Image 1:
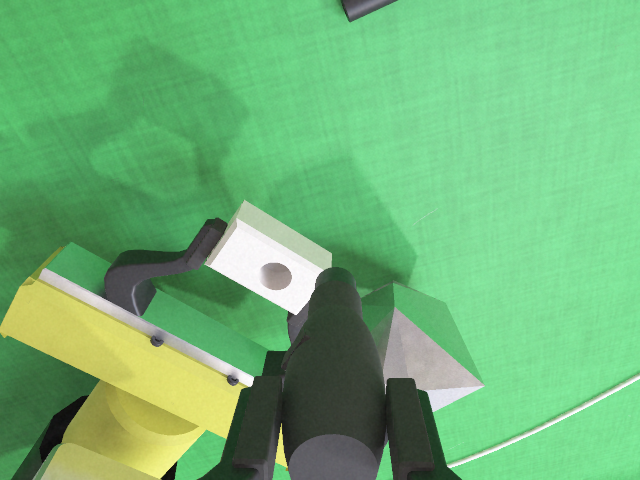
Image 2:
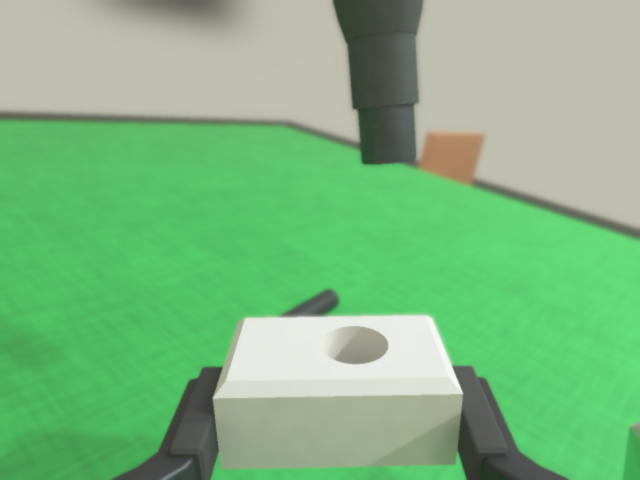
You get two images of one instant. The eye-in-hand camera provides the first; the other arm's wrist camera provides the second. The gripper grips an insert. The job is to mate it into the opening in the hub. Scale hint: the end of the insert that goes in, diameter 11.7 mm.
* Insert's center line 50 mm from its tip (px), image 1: (333, 406)
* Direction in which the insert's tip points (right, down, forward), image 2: [0.09, 0.97, 0.20]
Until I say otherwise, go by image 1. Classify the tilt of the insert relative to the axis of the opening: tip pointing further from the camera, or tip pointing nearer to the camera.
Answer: Further
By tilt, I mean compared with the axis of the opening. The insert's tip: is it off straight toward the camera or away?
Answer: Away, by 9°.
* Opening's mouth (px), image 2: (354, 343)
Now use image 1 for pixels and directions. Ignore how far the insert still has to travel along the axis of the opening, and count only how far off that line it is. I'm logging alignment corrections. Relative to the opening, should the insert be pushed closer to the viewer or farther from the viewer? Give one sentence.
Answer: It should be pushed farther from the viewer.
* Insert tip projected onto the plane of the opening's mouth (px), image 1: (337, 237)
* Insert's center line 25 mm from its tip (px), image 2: (380, 35)
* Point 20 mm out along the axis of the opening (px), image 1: (266, 312)
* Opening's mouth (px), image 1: (275, 276)
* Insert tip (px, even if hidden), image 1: (335, 284)
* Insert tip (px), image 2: (389, 161)
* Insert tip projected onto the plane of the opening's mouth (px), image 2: (385, 279)
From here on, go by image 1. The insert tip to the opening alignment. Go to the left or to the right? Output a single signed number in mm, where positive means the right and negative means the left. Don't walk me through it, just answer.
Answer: -19.3
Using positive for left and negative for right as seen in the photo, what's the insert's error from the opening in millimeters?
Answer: -19.3 mm
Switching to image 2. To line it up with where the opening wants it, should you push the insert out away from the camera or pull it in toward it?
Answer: Pull in
